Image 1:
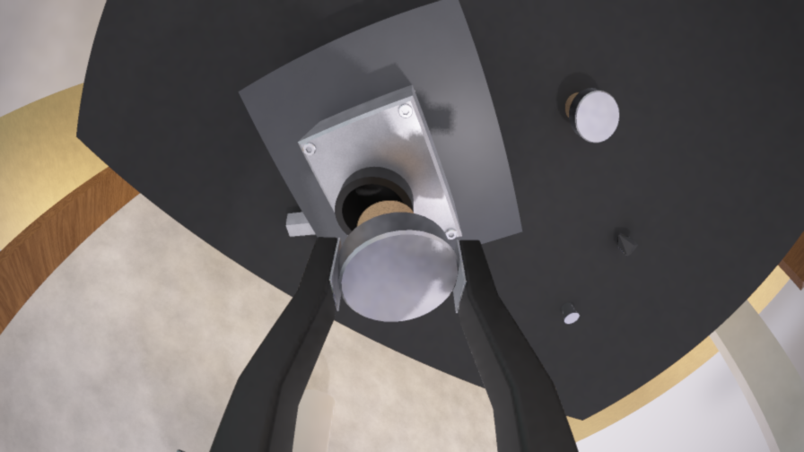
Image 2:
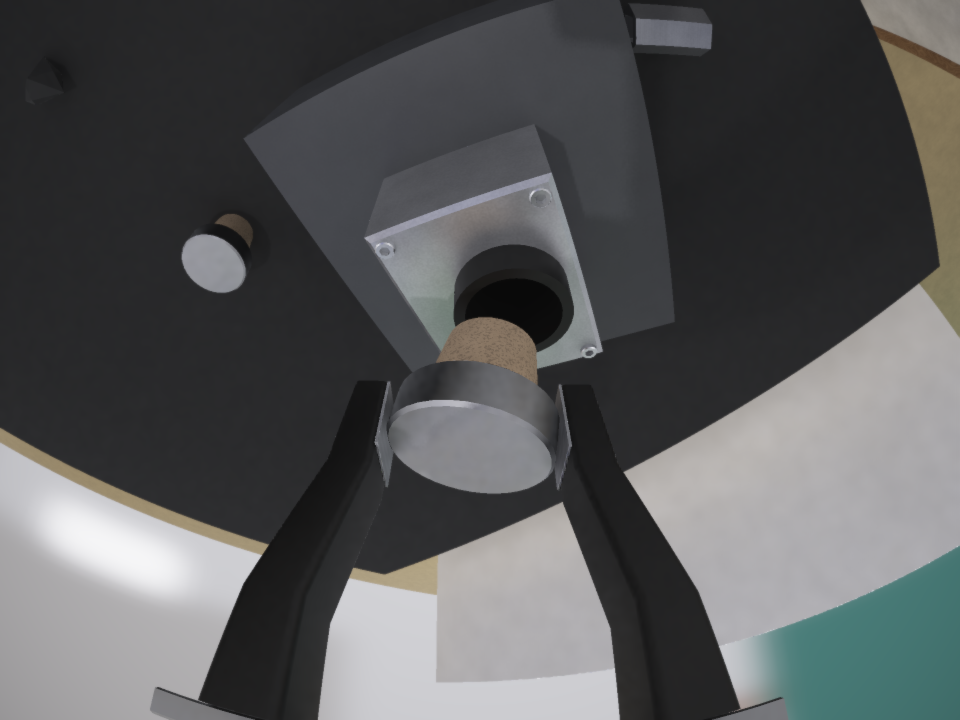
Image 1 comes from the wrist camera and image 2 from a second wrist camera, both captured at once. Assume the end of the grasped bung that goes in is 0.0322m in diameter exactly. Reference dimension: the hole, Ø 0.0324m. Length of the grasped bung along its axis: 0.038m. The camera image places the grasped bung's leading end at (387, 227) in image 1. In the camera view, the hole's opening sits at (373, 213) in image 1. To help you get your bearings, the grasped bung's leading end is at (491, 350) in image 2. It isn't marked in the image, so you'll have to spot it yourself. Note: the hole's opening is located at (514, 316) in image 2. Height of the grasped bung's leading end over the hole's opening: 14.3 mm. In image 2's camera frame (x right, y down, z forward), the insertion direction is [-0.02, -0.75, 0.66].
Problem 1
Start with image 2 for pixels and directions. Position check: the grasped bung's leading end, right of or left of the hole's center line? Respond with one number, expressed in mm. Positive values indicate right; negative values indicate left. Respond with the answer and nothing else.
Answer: -8

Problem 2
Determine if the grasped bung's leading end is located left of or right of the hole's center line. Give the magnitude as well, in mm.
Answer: left, 8 mm

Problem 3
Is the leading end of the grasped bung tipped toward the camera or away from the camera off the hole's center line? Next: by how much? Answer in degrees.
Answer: away, 1.5°

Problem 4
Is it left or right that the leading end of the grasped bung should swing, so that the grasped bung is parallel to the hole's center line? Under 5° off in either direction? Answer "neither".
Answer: left

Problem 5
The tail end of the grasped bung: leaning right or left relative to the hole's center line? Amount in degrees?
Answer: left, 11.0°
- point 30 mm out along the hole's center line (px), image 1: (366, 249)
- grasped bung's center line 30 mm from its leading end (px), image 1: (397, 269)
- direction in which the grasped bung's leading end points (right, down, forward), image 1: [-0.17, -0.53, 0.83]
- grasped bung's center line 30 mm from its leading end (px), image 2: (473, 431)
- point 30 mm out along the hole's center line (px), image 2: (521, 388)
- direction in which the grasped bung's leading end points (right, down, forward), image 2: [0.18, -0.73, 0.66]
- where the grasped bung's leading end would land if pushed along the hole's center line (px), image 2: (490, 318)
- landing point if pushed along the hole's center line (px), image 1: (389, 212)
